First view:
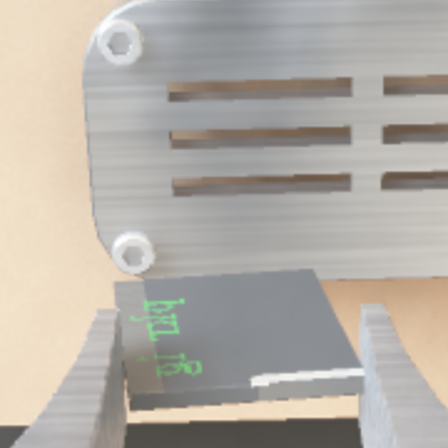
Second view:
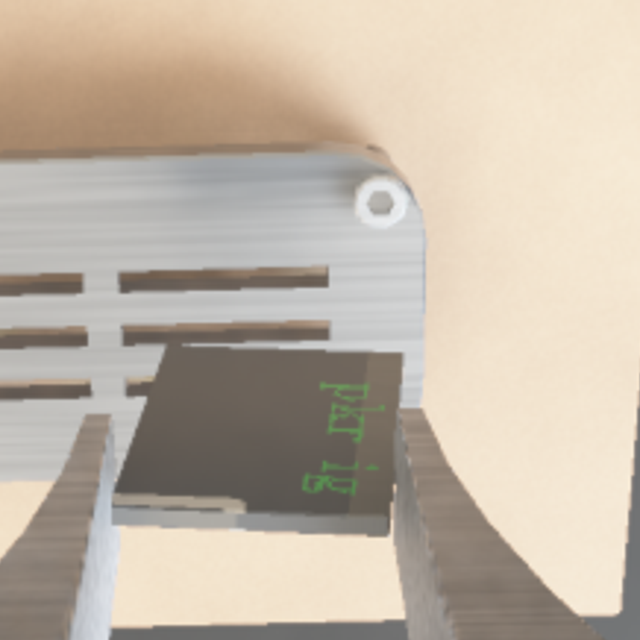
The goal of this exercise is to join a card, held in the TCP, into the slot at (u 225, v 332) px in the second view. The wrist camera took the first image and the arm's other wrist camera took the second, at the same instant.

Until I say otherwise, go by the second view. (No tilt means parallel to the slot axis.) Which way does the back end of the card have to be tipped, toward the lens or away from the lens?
Toward the lens
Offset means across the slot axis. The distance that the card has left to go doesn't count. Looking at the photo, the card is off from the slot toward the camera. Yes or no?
Yes
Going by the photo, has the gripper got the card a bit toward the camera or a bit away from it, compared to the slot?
A bit toward the camera, 9 mm.
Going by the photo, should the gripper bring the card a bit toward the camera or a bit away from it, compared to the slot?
A bit away from the camera, 9 mm.
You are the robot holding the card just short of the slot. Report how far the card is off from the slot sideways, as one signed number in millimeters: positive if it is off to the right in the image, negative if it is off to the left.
+6 mm
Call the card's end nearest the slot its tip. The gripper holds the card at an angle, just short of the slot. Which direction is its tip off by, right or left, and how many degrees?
Right, 7 degrees
